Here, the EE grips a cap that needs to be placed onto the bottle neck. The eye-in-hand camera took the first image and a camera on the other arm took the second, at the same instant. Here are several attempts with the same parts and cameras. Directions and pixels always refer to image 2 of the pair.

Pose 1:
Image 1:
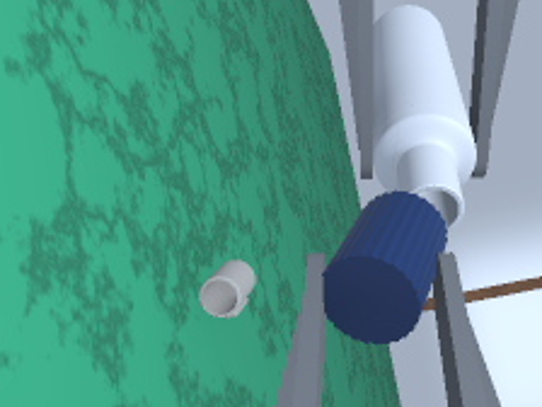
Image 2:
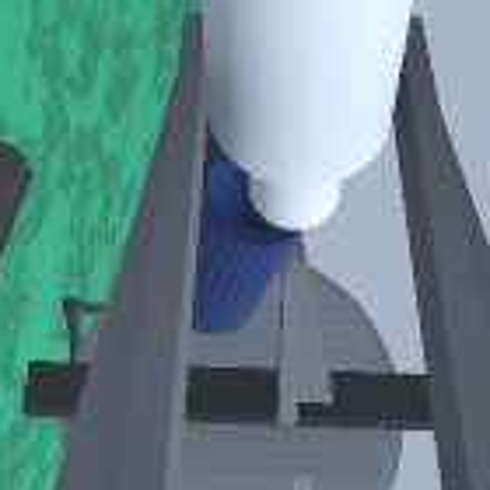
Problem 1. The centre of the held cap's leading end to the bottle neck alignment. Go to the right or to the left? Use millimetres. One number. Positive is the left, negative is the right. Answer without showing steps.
-7.2

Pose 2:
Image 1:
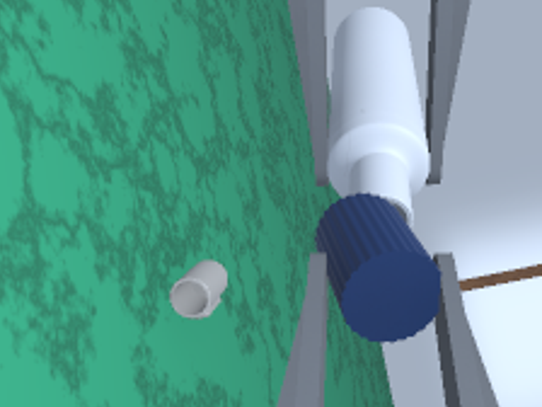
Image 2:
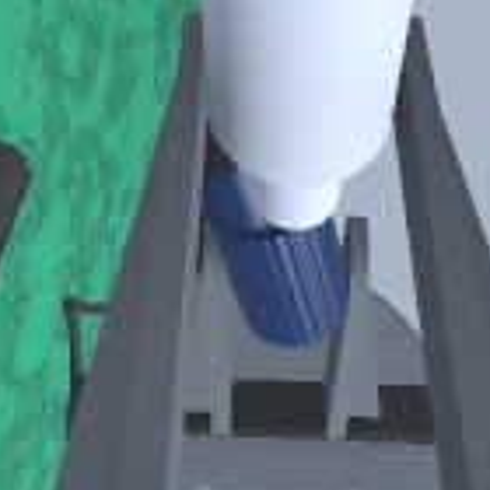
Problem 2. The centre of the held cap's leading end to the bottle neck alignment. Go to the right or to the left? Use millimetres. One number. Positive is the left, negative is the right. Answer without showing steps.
-5.2
